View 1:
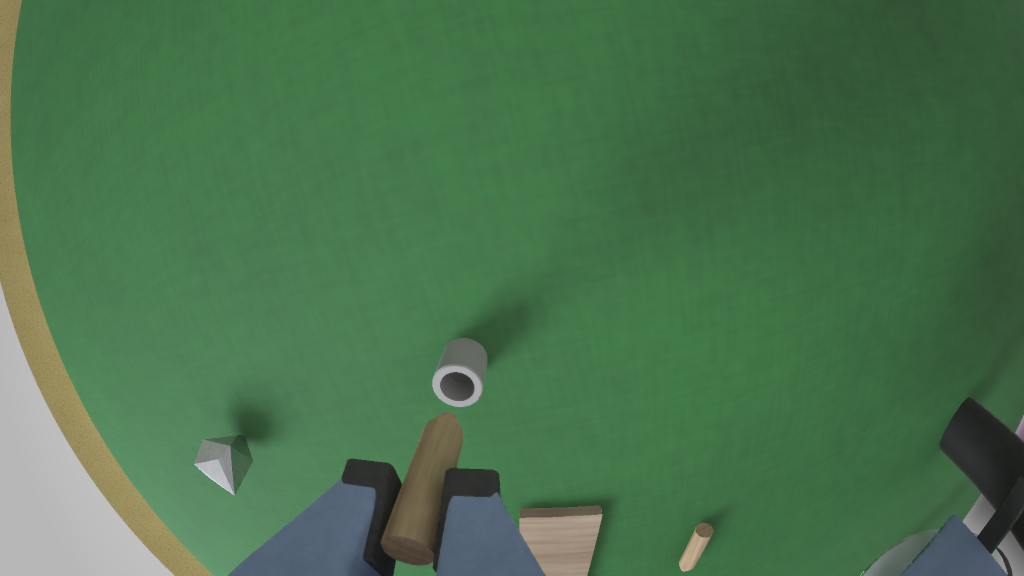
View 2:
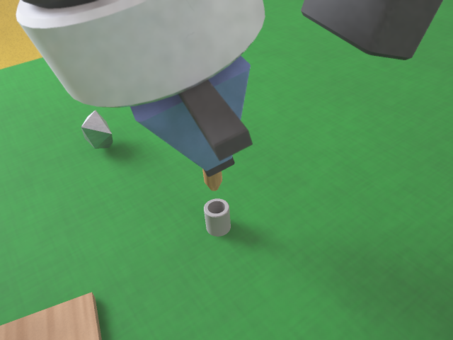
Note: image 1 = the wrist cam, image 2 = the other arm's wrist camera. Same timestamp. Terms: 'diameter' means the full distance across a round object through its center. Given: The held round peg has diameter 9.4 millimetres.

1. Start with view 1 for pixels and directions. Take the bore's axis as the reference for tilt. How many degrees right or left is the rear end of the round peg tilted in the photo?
2° left.

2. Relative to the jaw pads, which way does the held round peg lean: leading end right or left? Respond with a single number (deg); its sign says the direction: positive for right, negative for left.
2
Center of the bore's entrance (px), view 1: (457, 387)
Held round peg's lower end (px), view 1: (448, 418)
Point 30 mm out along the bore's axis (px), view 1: (436, 464)
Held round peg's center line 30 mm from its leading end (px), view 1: (418, 516)
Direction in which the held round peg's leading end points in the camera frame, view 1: [0.05, -0.32, 0.95]
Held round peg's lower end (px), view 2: (214, 188)
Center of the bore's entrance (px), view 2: (216, 207)
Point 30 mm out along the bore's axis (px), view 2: (212, 164)
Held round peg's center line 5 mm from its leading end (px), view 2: (213, 181)
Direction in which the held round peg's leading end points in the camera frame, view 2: [0.07, 0.78, 0.63]
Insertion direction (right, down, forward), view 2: [0.06, 0.76, 0.65]
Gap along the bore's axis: 14 mm
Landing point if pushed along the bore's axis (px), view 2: (216, 207)
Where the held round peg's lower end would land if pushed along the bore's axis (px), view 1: (457, 387)
